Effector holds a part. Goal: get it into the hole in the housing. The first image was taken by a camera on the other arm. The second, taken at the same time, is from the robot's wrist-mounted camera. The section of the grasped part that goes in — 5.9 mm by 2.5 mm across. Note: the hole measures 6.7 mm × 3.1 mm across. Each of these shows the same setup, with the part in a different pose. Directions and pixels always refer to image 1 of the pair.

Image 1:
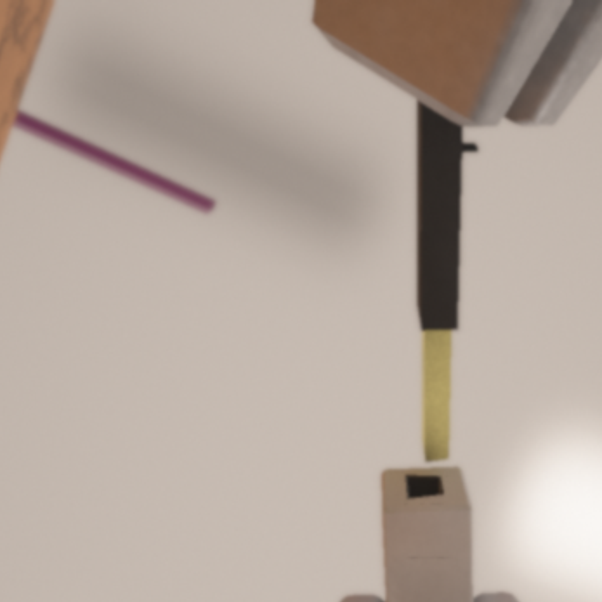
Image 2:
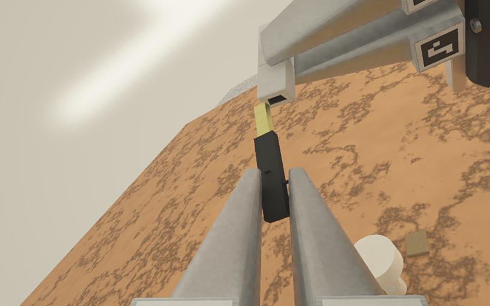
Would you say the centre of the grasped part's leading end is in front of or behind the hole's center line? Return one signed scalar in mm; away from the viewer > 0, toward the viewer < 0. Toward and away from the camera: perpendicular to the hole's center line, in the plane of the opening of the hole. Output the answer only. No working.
+6
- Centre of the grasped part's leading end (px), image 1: (435, 450)
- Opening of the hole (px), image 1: (424, 485)
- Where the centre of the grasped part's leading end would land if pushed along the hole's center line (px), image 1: (435, 466)

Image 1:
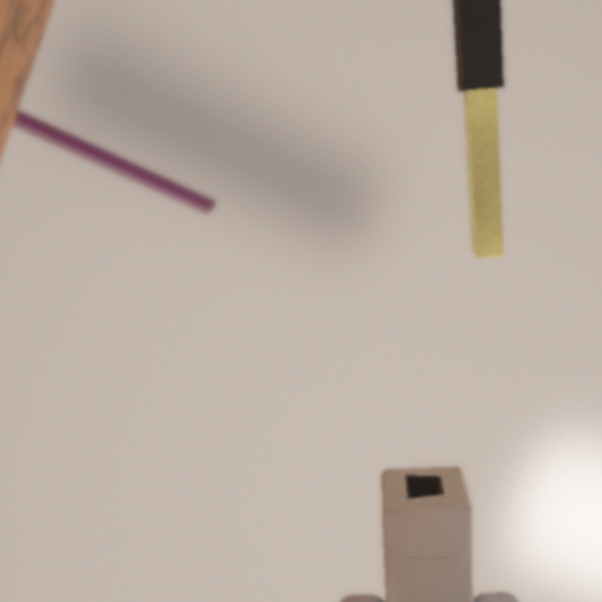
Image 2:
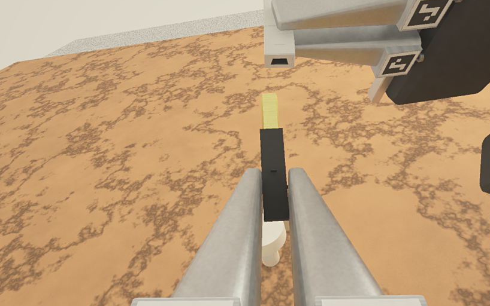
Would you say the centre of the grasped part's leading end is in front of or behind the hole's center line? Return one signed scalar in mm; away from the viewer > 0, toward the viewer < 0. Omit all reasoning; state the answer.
+5
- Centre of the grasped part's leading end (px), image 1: (487, 254)
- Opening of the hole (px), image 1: (424, 485)
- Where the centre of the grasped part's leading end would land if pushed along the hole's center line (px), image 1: (487, 468)

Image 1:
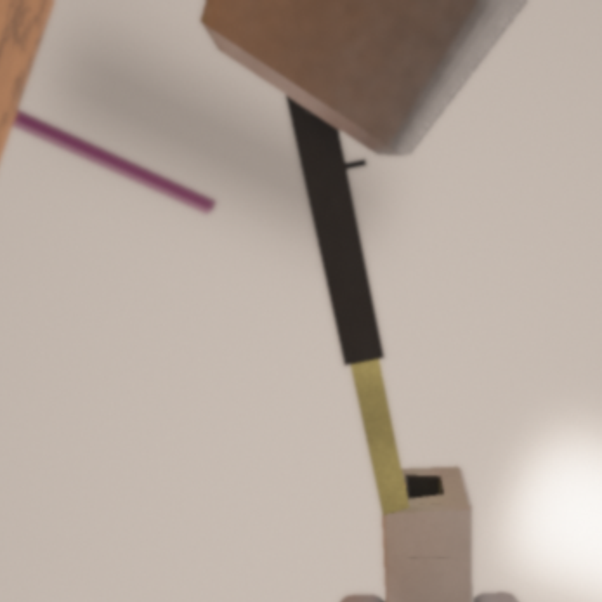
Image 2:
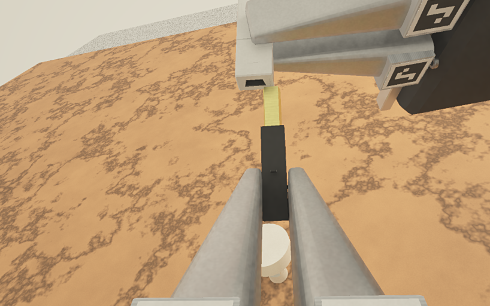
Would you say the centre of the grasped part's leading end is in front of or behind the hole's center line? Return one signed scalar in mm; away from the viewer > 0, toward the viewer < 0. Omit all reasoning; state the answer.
-5
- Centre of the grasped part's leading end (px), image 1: (394, 502)
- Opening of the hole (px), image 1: (424, 485)
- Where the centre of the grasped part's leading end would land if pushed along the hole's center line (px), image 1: (394, 505)

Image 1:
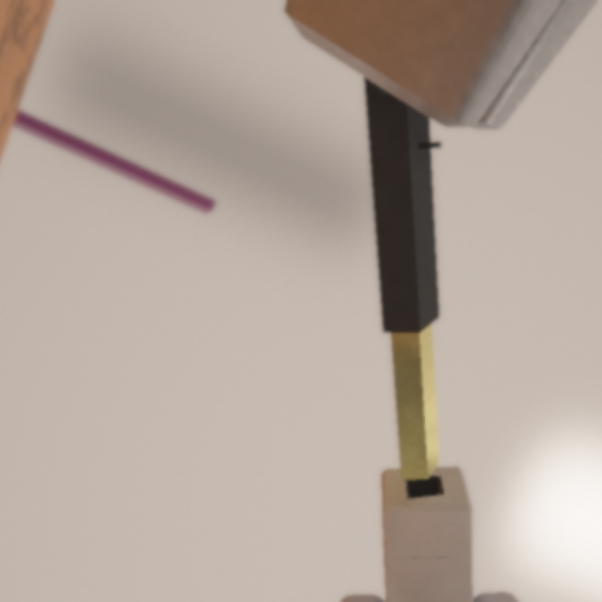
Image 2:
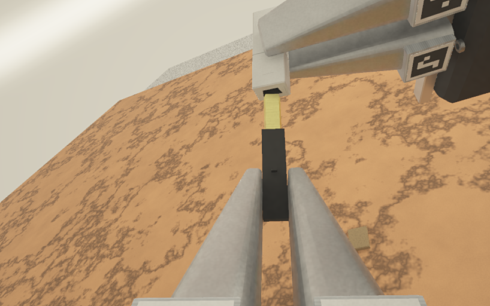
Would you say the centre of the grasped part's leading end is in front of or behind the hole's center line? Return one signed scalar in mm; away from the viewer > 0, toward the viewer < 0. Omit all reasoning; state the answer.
0
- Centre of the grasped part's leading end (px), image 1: (421, 470)
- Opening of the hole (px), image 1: (424, 485)
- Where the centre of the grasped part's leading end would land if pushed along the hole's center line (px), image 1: (421, 485)

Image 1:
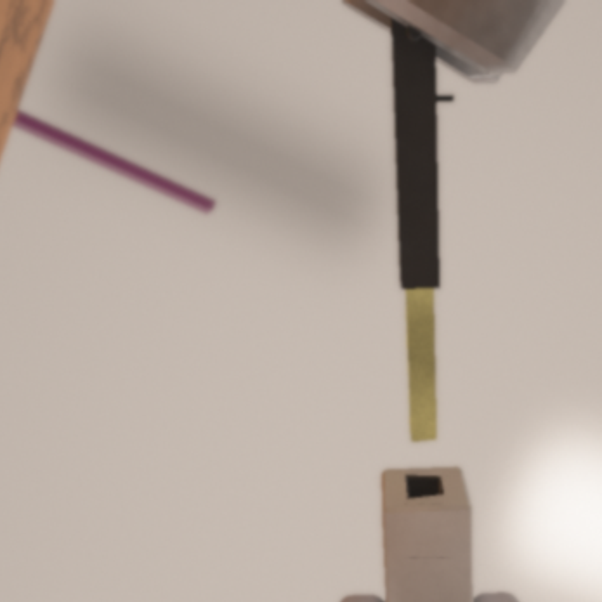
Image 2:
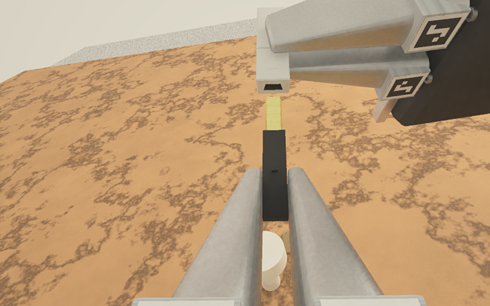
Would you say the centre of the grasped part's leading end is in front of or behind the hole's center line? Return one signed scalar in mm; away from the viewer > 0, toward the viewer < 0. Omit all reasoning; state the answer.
0
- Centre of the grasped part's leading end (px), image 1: (422, 433)
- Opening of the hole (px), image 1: (424, 485)
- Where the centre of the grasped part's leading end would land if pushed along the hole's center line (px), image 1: (424, 485)
